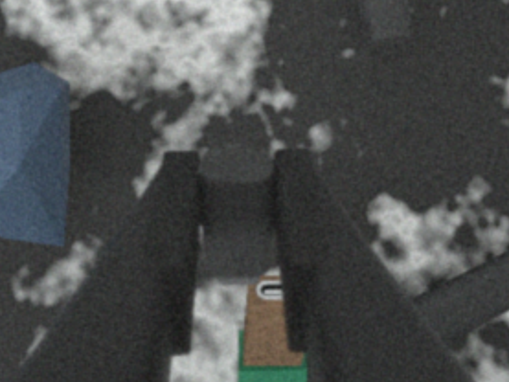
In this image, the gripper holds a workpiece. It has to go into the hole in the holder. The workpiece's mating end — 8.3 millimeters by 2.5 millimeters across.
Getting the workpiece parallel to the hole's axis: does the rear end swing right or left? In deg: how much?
Right, 2 degrees
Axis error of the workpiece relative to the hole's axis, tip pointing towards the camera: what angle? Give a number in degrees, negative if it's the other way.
0
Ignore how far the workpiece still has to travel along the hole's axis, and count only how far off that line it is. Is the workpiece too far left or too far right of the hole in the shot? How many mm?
Left, 8.6 mm
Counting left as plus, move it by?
-8.6 mm
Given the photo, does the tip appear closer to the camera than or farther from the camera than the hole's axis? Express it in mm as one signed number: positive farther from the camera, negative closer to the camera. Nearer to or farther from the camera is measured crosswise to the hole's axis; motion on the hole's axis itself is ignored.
-7.1
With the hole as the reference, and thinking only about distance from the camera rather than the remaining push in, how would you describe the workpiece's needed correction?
Further from the camera
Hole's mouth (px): (280, 290)
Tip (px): (238, 279)
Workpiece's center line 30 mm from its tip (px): (237, 181)
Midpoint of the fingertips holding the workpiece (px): (237, 185)
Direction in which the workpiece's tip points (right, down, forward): [-0.02, 0.70, 0.71]
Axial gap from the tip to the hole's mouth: 14.3 mm
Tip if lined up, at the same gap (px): (285, 252)
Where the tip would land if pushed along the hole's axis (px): (236, 316)
